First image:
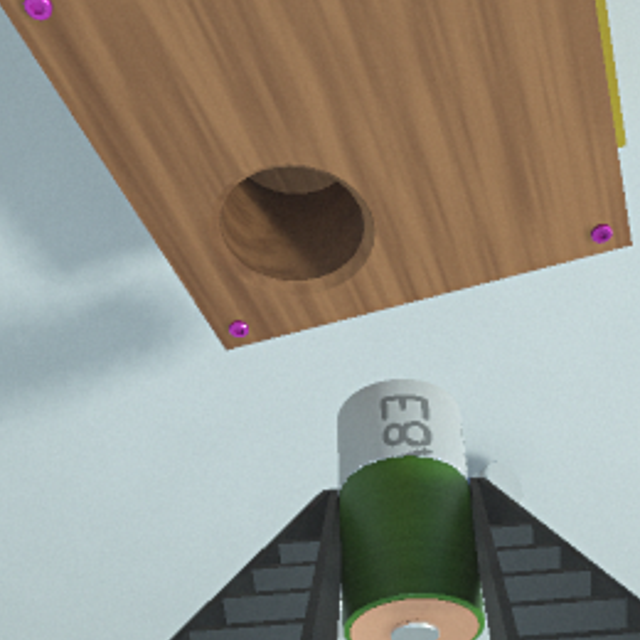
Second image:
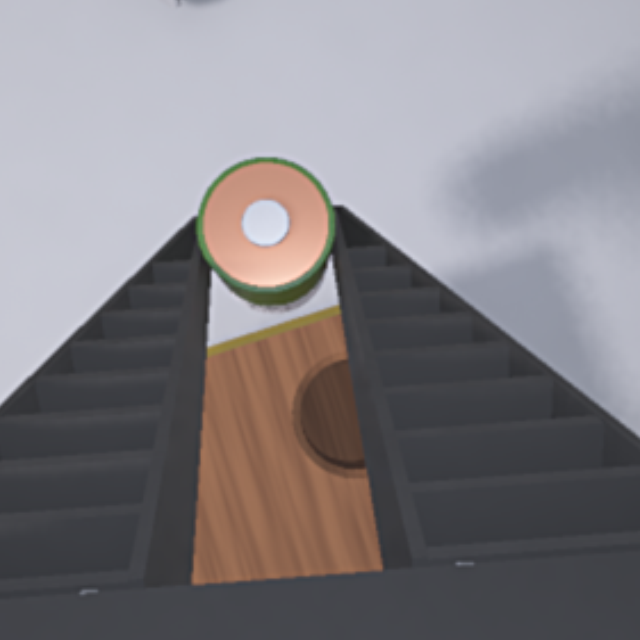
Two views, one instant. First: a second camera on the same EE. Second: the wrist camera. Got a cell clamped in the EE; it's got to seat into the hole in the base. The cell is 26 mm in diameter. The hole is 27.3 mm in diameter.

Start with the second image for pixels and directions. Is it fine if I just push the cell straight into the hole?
No. Shift the cell 19.8 mm to the right and 36.6 mm toward the bottom of the picture. Then guide it straight in.
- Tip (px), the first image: (398, 419)
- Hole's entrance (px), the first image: (292, 234)
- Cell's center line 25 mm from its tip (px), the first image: (406, 517)
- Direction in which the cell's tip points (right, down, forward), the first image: [-0.07, -0.81, 0.58]
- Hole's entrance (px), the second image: (354, 413)
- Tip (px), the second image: (273, 259)
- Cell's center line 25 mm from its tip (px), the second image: (270, 243)
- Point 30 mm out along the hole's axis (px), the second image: (363, 417)
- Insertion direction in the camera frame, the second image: [0.02, 0.17, 0.98]
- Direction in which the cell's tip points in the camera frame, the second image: [0.02, 0.18, 0.98]
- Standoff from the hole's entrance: 15.7 mm
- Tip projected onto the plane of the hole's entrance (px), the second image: (275, 267)
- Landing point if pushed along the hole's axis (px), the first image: (395, 363)
